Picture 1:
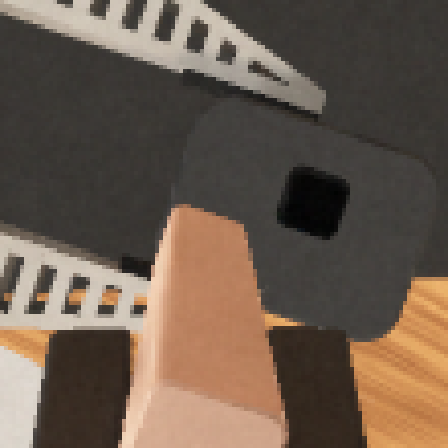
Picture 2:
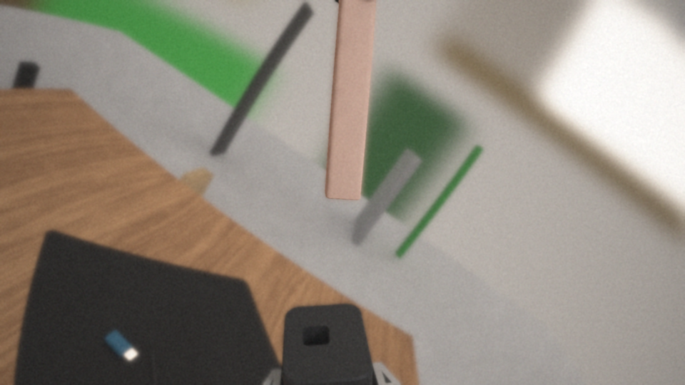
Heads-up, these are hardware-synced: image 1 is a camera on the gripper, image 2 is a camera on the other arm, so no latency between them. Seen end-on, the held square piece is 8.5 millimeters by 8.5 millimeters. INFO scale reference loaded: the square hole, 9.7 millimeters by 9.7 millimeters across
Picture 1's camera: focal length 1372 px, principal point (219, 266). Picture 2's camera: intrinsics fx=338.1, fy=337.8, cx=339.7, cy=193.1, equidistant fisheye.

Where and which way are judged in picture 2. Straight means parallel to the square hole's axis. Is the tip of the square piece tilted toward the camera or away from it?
toward
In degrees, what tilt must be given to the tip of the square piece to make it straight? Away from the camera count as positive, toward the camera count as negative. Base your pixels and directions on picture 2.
+8°
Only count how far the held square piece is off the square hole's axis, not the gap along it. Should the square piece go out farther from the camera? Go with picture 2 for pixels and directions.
Yes
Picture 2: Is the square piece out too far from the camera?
No
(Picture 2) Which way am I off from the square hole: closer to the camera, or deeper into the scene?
Closer to the camera.
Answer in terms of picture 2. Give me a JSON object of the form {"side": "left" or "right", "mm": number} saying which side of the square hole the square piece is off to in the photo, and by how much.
{"side": "right", "mm": 9.8}
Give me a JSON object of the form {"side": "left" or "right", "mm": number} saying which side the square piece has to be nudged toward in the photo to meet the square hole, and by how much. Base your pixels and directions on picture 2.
{"side": "left", "mm": 9.8}
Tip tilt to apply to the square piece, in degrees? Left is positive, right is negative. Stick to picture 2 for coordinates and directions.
-6°
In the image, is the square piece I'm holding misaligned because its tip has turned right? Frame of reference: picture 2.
No
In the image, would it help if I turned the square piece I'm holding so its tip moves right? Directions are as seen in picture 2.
Yes
